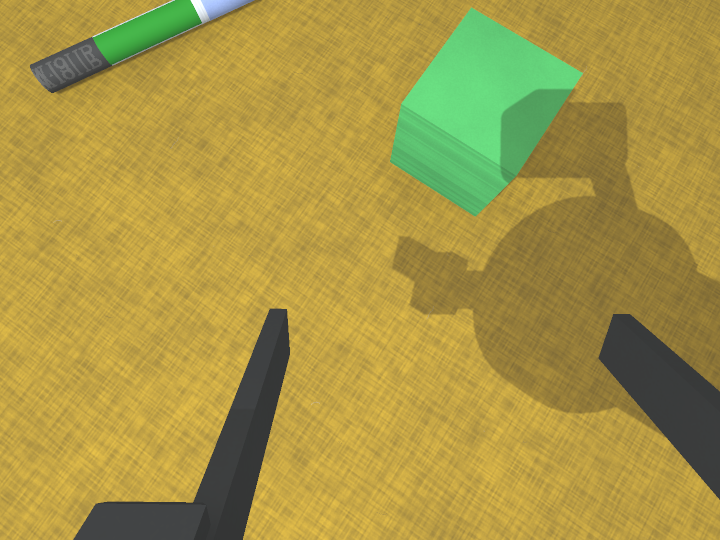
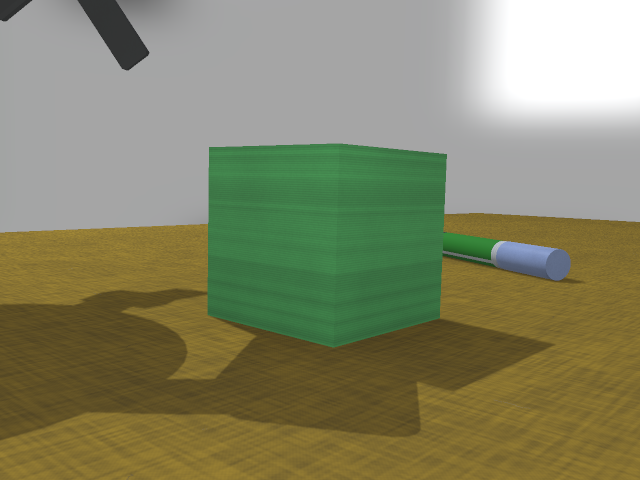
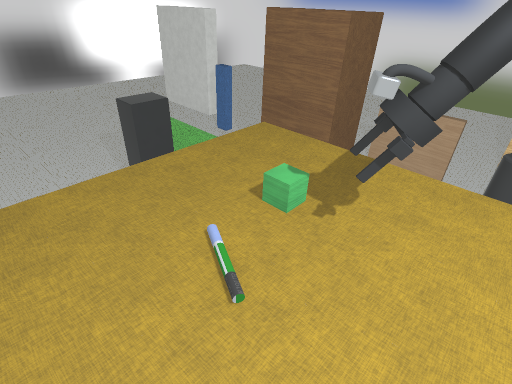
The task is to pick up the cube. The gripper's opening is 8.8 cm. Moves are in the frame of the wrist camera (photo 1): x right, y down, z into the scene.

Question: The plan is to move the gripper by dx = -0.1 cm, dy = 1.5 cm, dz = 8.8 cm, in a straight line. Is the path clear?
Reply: Yes

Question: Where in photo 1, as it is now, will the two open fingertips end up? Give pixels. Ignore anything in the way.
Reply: (318, 333) and (494, 335)

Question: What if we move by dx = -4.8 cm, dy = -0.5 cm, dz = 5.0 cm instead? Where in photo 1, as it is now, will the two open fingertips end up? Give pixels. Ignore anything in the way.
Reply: (191, 298) and (409, 301)

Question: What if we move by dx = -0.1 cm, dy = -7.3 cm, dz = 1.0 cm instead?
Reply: (290, 84) and (578, 90)
